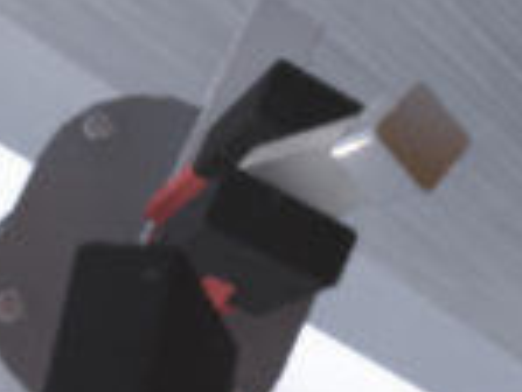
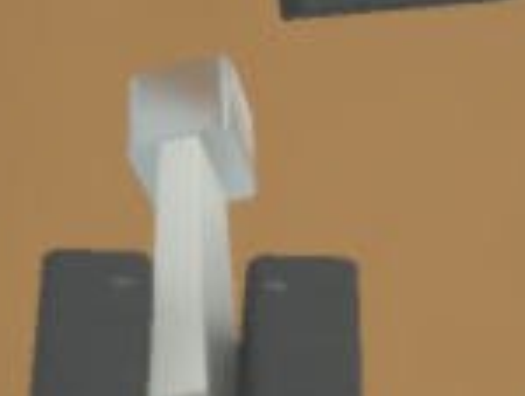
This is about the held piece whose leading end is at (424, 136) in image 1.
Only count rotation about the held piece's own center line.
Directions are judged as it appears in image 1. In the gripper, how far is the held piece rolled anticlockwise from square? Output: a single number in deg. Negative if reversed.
-18

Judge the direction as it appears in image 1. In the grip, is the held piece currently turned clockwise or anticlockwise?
Clockwise

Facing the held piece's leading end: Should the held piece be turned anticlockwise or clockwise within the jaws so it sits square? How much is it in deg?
18° anticlockwise

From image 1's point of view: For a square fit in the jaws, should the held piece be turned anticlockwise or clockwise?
Anticlockwise
